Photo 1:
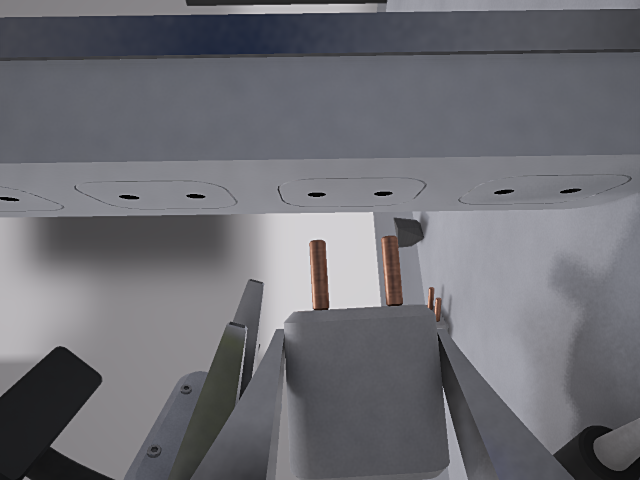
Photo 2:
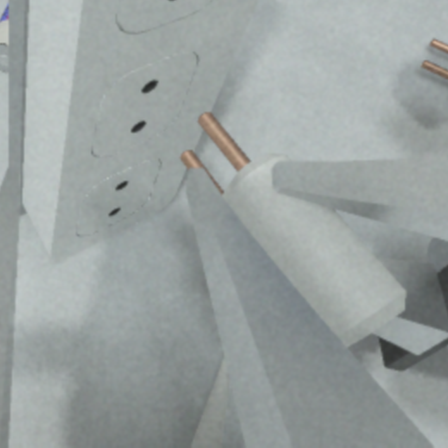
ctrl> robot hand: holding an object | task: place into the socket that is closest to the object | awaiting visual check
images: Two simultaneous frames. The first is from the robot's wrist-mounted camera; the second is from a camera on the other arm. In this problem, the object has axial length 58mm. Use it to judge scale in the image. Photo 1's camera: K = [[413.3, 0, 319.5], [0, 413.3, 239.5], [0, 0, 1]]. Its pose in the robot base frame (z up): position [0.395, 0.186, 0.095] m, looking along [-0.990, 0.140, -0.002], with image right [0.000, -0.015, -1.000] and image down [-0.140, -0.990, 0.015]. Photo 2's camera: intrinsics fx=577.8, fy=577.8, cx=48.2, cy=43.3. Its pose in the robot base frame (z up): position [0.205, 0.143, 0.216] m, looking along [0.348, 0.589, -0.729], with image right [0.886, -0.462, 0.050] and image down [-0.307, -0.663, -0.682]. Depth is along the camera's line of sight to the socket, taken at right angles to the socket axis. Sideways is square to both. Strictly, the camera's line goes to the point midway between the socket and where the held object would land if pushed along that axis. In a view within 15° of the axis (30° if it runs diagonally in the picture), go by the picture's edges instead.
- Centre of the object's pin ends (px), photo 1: (353, 238)
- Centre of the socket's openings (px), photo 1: (350, 194)
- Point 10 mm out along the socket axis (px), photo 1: (351, 228)
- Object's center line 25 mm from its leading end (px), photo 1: (360, 335)
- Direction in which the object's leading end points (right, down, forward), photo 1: [-0.06, -0.99, 0.15]
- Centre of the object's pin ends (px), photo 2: (193, 135)
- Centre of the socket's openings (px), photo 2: (143, 107)
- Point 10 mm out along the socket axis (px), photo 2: (164, 134)
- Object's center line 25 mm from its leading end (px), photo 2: (254, 213)
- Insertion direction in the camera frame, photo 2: [-0.46, -0.66, 0.59]
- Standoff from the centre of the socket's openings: 13.9 mm
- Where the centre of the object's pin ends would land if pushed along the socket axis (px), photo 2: (164, 99)
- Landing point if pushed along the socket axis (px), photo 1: (351, 187)
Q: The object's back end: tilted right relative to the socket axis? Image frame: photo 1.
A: Yes
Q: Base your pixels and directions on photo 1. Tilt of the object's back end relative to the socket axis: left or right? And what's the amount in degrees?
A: 2° right
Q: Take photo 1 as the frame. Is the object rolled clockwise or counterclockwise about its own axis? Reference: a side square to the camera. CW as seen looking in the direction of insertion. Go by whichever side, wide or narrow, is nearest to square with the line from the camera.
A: Clockwise
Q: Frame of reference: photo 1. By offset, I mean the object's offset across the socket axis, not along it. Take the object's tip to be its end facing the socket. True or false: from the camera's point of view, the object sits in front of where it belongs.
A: True
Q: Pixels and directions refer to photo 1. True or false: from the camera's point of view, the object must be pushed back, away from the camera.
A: True
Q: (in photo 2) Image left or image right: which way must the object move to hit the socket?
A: Image left
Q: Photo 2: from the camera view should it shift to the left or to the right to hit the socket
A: to the left
